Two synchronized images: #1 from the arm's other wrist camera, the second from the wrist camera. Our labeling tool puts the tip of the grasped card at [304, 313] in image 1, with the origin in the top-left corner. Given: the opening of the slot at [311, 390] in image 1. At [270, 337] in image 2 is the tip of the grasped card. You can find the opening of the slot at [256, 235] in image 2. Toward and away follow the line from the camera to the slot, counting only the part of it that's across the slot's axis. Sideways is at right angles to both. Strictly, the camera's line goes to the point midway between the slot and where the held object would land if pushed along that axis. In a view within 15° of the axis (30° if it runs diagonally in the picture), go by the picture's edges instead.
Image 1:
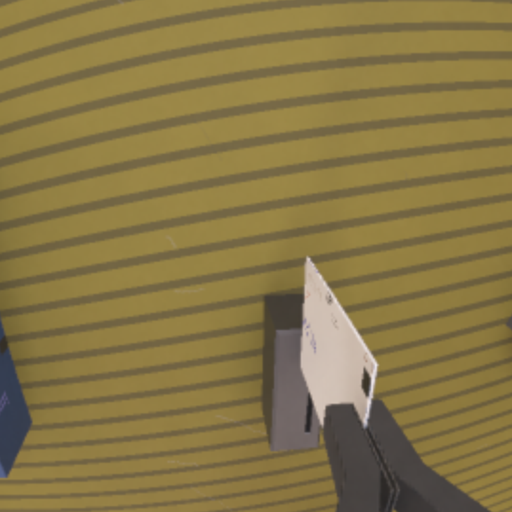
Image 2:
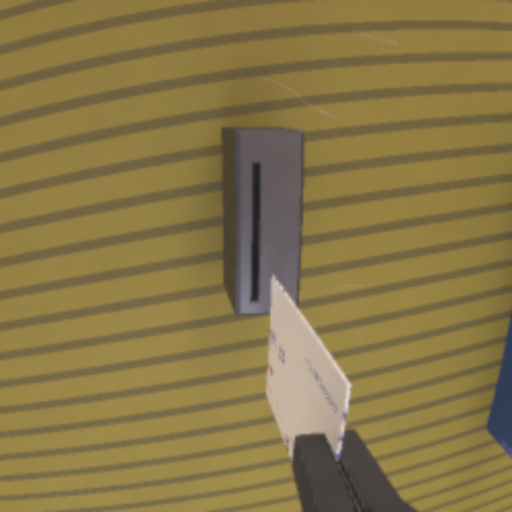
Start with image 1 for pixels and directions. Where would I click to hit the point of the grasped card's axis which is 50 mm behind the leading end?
[332, 375]
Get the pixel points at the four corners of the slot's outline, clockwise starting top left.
[313, 341], [318, 341], [310, 433], [305, 433]
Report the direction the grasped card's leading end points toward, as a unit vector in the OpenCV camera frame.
[-0.01, -0.35, 0.94]
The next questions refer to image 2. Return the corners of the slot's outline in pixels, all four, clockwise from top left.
[252, 163], [260, 163], [258, 302], [251, 302]
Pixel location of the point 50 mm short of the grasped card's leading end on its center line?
[302, 401]
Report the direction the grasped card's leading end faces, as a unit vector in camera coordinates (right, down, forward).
[-0.02, -0.33, 0.94]
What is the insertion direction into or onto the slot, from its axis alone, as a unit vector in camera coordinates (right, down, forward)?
[-0.01, -0.34, 0.94]
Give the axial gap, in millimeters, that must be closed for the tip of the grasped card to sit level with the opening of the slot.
1.6 mm
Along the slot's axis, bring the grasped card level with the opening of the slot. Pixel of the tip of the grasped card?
[269, 336]
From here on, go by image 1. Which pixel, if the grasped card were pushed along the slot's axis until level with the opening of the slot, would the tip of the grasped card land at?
[303, 312]
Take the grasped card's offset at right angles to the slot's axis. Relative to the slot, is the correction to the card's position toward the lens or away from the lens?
Away from the lens
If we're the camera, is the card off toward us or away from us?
toward us
